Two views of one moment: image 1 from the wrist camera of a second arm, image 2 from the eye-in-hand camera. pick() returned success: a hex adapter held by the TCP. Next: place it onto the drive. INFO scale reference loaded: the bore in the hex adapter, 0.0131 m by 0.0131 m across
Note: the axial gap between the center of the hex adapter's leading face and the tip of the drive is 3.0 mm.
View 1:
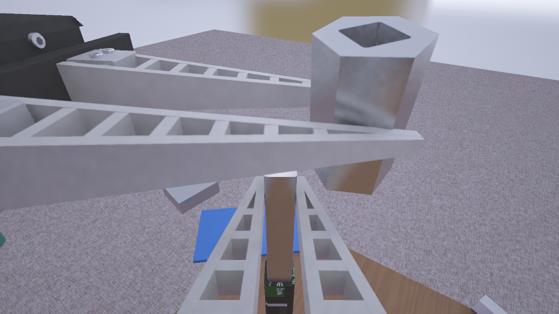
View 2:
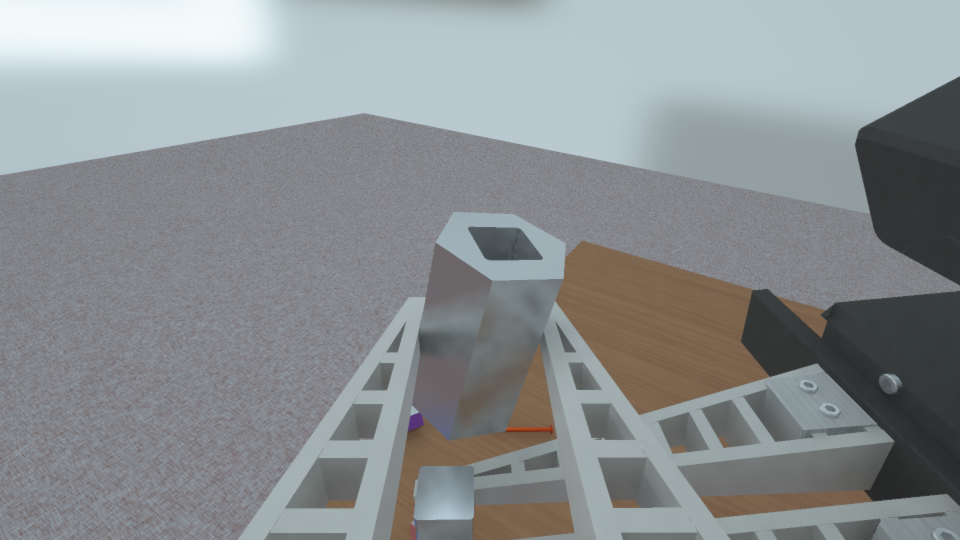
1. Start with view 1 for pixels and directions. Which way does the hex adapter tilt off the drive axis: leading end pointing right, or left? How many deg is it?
right, 2°
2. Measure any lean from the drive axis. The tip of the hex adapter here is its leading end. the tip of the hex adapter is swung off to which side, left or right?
right
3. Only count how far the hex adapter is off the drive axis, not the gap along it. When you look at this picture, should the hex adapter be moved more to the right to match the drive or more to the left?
left
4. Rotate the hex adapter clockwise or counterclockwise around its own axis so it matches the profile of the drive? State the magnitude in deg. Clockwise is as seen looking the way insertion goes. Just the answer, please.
clockwise, 19°
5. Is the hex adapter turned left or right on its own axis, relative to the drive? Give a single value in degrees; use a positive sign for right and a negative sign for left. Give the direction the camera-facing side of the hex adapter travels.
19
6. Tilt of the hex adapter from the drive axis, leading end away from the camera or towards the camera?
away
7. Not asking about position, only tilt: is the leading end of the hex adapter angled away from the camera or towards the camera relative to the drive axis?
away
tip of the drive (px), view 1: x=280, y=166
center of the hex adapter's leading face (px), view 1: x=348, y=165
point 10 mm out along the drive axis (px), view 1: x=280, y=145
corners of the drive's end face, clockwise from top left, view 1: x=265, y=157, x=295, y=157, x=297, y=176, x=263, y=176
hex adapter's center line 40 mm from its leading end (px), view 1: x=367, y=64
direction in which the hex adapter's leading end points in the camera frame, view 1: [0.07, 0.71, 0.70]
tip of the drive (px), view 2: x=445, y=491
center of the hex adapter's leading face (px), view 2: x=462, y=394
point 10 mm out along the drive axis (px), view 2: x=443, y=461
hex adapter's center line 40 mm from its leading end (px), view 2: x=495, y=273
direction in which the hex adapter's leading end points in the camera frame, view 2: [-0.20, 0.82, 0.53]
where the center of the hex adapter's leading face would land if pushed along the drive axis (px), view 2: x=462, y=402
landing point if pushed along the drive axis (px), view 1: x=347, y=171
